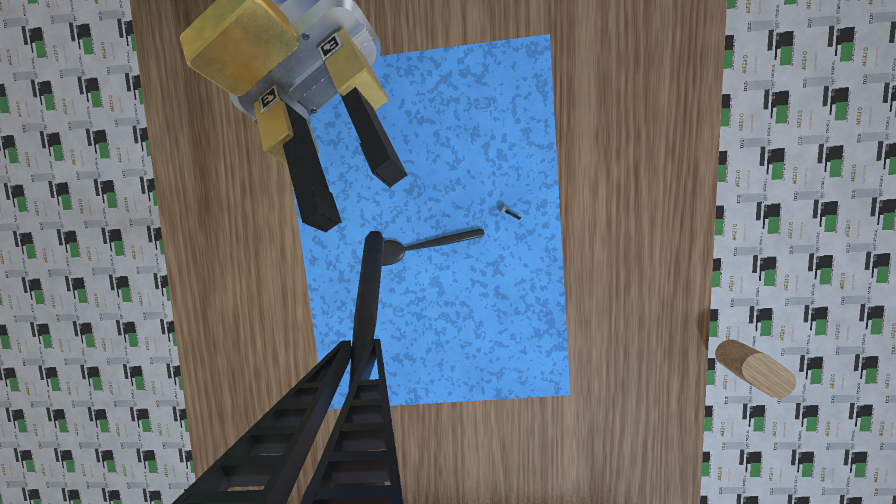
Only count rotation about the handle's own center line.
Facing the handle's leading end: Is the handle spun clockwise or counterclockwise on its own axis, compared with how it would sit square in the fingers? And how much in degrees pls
counterclockwise, 10°
